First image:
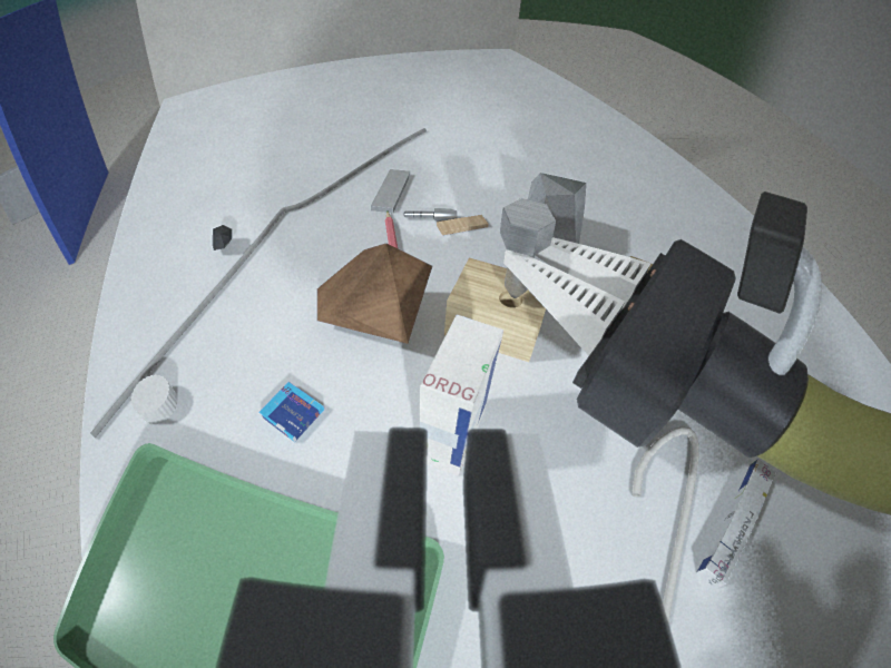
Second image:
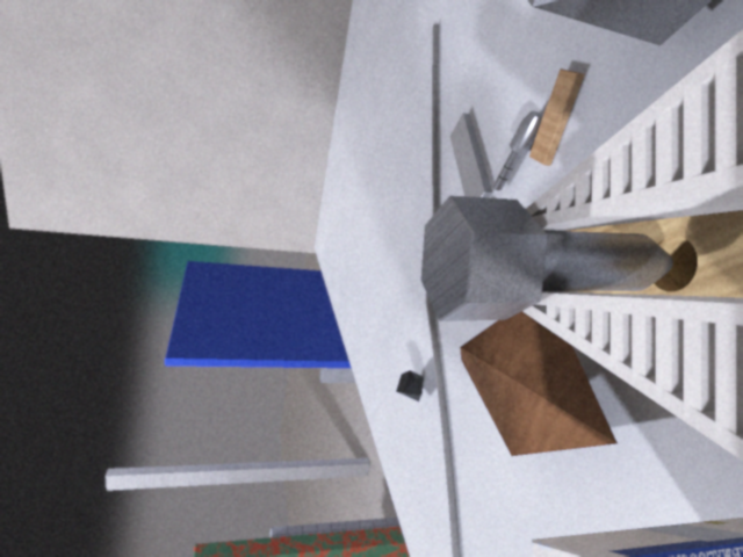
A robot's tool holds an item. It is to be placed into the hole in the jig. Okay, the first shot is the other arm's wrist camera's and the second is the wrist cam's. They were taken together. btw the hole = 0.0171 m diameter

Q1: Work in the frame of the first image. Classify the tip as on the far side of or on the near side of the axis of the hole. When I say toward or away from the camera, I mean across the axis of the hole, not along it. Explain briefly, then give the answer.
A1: The first image: tip at [514, 294], hole at [510, 299]
The second image: tip at [663, 262], hole at [671, 264]
Let g be the gap along the axis, d the offset away from the first image's camera, and s the offset to the right in the first image
s ≈ 2.0 mm
In the first image it looks 3.4 mm out along the axis: 0.71 g + 0.7 d = 3.4
In the second image it looks -0.2 mm across the axis (down is positive): -0.85 d - 0.52 s = -0.2
Solving: g = 5.8 mm, d = -1.0 mm
Final answer: near side

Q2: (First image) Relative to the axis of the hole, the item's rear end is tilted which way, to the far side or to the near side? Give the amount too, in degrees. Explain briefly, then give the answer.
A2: Tip at [514, 294]
50 mm back along its center line: [524, 241]
If it were straight, that would be at [527, 238]
The difference has a component of 2.9 px to the near side
At about 0.95 px/mm, that's 2.9 / 0.95 = 3.1 mm
Its rear end leans asin(3.1 / 50) = 4° that way, so its tip points to the far side
Final answer: near side, 4°

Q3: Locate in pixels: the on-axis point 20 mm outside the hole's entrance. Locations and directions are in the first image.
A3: [515, 278]

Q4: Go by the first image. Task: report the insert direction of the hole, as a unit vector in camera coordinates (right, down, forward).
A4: [-0.05, 0.64, 0.77]

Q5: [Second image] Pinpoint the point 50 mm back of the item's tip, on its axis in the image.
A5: [517, 260]

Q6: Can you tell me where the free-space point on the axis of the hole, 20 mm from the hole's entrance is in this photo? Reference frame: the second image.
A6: [619, 259]

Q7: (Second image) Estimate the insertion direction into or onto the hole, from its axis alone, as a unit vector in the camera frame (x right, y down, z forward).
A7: [0.95, 0.07, 0.29]

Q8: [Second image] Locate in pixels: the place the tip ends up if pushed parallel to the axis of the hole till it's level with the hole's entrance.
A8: [678, 264]

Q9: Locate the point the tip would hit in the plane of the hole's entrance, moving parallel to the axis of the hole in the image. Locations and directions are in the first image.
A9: [513, 300]

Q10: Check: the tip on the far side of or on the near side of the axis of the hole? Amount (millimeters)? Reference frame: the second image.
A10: near side, 2.2 mm

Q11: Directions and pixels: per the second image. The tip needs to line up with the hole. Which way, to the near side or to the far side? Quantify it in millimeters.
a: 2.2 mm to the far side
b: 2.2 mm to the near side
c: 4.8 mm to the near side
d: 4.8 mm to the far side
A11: a
